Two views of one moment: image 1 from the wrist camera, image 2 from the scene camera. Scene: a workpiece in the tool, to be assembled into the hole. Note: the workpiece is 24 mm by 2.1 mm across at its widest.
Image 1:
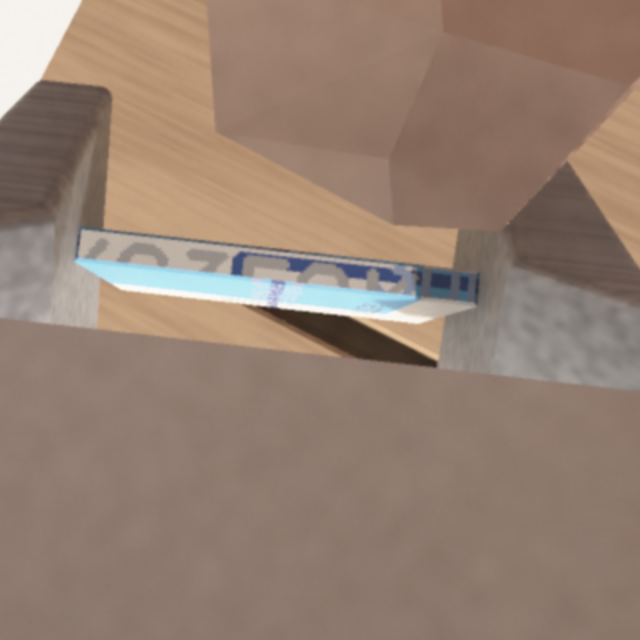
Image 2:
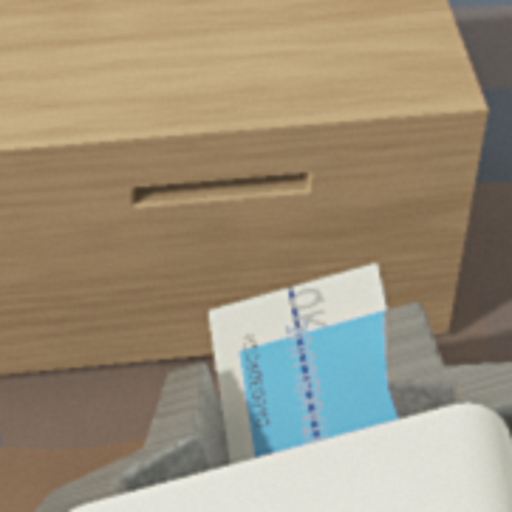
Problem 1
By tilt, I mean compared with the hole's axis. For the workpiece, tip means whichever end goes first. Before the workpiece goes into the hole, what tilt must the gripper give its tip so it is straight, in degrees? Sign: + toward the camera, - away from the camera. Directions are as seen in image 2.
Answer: -2°
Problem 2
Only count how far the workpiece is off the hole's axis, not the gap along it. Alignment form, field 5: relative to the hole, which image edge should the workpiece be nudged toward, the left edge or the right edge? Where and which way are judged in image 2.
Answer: Left edge
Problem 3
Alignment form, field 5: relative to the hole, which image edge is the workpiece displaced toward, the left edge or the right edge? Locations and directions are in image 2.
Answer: Right edge
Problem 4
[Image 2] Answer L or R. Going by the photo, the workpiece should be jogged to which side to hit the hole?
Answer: L
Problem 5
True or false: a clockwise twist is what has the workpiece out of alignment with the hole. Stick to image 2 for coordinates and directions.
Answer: False
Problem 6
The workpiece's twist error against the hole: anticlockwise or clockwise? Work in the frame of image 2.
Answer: The twist error is anticlockwise.
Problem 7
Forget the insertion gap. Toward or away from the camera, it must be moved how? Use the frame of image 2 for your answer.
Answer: Toward the camera
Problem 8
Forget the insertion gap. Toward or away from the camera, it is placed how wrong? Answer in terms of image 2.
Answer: Too far away from the camera
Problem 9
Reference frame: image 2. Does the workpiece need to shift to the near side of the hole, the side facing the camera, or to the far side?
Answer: near
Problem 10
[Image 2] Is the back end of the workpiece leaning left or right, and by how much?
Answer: Left, 4°
